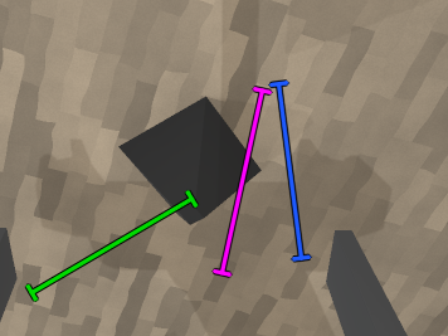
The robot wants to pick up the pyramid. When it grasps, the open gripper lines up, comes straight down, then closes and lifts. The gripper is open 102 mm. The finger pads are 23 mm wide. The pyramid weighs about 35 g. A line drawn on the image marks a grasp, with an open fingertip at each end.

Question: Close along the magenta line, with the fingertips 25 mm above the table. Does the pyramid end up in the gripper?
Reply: No
